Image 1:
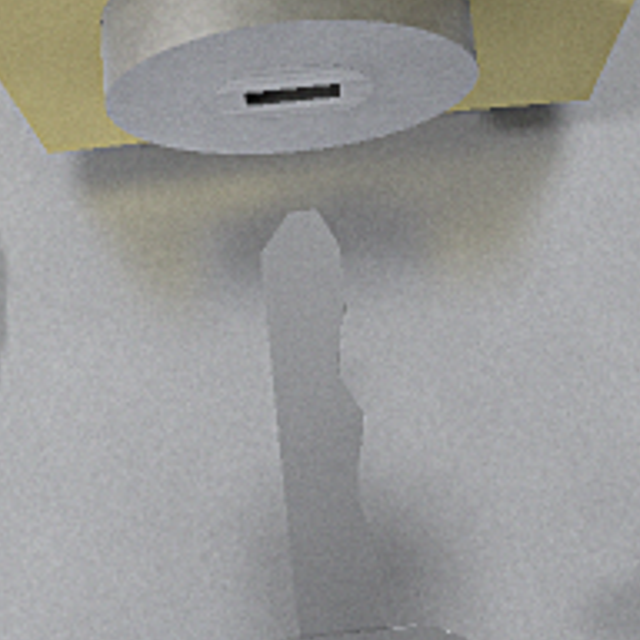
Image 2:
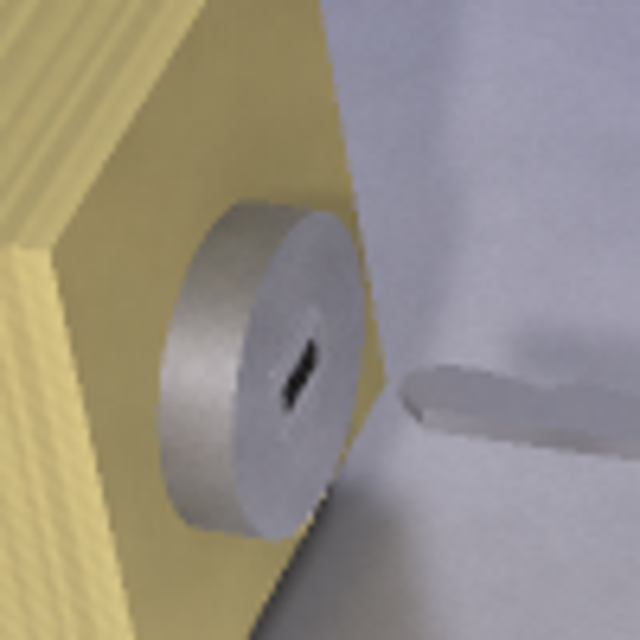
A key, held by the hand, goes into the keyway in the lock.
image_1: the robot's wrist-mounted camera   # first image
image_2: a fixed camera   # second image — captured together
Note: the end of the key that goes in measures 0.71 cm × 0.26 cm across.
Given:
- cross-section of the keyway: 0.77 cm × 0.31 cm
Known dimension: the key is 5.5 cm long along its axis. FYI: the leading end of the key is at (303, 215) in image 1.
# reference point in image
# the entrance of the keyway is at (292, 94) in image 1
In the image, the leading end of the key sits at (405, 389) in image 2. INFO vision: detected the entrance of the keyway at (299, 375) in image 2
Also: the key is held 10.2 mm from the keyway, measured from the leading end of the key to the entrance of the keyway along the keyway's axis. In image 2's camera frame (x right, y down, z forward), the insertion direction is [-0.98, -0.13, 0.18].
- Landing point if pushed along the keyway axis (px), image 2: (299, 373)
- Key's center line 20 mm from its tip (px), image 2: (614, 419)

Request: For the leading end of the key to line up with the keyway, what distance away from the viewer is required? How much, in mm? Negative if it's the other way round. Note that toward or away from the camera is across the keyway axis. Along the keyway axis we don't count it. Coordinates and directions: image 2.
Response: 0.2
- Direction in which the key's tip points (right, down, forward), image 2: [-0.98, -0.13, 0.18]

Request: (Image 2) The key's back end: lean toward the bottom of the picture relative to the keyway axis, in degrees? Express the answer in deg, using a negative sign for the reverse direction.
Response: 0
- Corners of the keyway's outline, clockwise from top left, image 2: (313, 335), (317, 360), (286, 416), (281, 390)
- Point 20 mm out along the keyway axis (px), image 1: (315, 338)
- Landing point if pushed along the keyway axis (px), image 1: (292, 93)
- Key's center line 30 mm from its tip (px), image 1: (343, 600)

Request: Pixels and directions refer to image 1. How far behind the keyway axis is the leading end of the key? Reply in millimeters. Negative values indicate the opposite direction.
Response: -0.2
